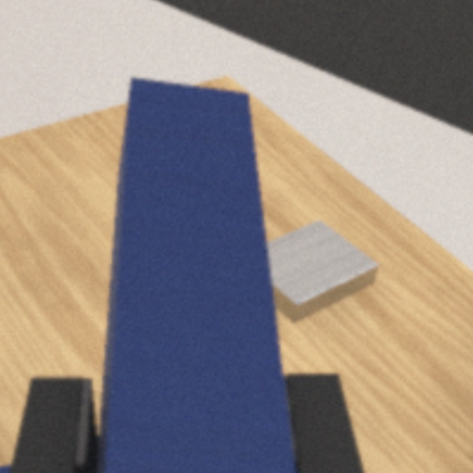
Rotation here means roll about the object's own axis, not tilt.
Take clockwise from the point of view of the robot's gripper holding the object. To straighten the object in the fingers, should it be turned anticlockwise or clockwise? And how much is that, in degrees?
anticlockwise, 9°
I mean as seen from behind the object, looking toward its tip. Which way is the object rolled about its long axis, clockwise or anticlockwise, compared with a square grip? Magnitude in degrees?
clockwise, 9°
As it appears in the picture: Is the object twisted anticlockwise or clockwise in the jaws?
clockwise
